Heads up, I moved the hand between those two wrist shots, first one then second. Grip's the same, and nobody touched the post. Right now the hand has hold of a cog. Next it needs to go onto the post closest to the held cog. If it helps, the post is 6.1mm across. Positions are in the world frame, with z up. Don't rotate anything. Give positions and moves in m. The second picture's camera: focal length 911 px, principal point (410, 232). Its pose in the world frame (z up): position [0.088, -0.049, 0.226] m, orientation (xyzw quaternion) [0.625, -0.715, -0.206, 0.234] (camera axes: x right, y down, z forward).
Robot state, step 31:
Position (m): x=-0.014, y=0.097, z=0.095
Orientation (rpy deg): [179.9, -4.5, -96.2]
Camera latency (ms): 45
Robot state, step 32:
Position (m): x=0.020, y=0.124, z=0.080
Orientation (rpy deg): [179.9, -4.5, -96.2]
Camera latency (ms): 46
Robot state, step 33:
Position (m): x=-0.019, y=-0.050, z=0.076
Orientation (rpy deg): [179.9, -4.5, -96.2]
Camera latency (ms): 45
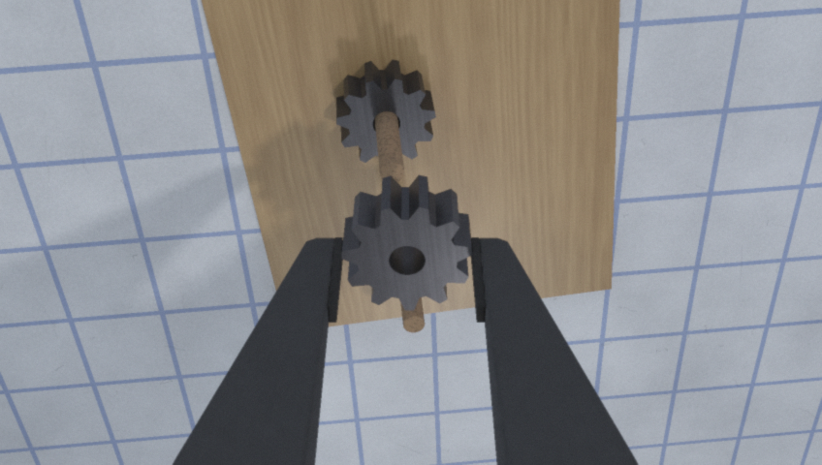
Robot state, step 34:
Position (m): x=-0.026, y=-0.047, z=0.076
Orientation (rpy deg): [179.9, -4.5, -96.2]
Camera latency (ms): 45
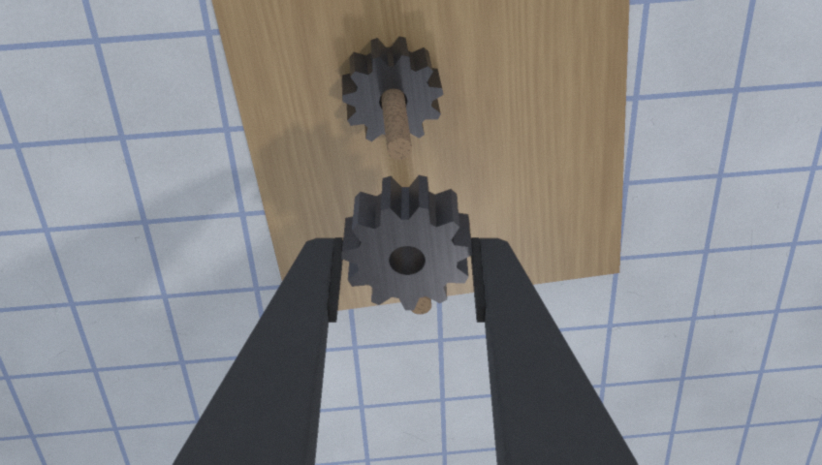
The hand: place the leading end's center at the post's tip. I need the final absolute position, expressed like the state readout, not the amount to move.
x=-0.026, y=-0.048, z=0.044
